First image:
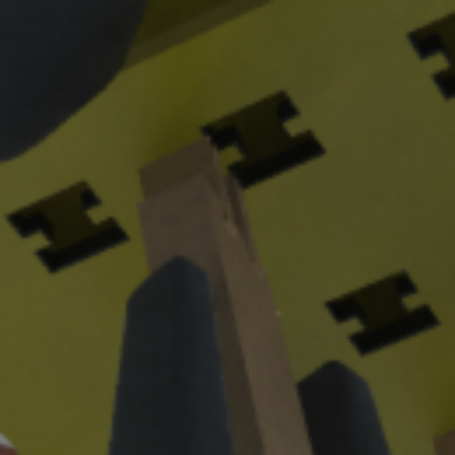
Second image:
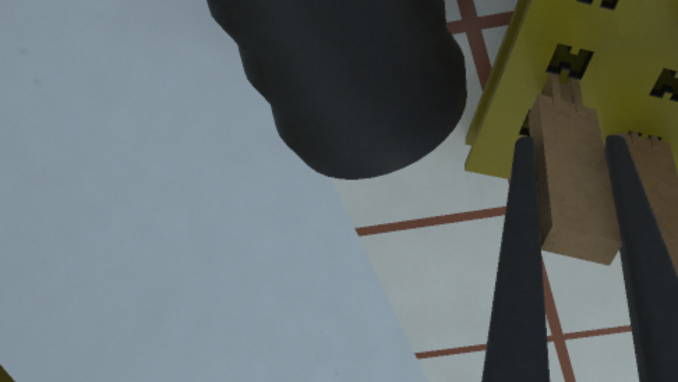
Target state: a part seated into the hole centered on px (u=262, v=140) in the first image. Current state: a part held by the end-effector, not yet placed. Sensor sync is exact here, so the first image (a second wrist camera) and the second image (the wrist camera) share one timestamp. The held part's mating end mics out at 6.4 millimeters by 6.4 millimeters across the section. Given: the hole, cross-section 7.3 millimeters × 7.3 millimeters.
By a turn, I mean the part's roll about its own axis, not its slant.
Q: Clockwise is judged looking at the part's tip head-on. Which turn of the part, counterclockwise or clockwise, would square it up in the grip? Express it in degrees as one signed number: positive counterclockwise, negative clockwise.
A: -20
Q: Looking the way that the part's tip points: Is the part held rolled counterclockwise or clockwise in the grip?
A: Clockwise
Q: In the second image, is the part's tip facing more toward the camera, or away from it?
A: Away
